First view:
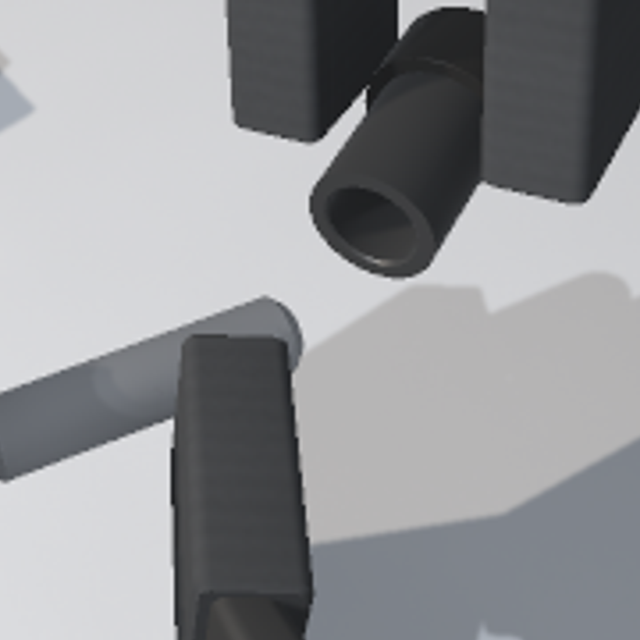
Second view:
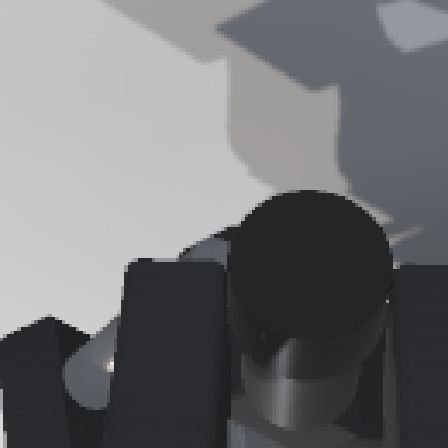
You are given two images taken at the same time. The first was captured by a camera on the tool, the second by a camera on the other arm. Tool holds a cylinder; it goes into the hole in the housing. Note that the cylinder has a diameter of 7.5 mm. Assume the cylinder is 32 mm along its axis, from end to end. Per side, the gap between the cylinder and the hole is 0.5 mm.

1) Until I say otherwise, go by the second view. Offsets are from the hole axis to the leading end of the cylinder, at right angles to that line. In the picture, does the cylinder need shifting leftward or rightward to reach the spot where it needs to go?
It needs shifting rightward.
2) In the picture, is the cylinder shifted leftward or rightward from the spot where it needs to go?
It's shifted leftward.
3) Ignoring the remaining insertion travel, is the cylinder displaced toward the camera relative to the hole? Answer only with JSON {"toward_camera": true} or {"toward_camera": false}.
{"toward_camera": false}
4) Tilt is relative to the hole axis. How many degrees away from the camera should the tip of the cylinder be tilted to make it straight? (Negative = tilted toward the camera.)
-7.6°
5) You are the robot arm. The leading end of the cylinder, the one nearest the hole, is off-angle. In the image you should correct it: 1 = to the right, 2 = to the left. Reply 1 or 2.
2
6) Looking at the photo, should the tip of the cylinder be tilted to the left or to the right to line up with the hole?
To the left.
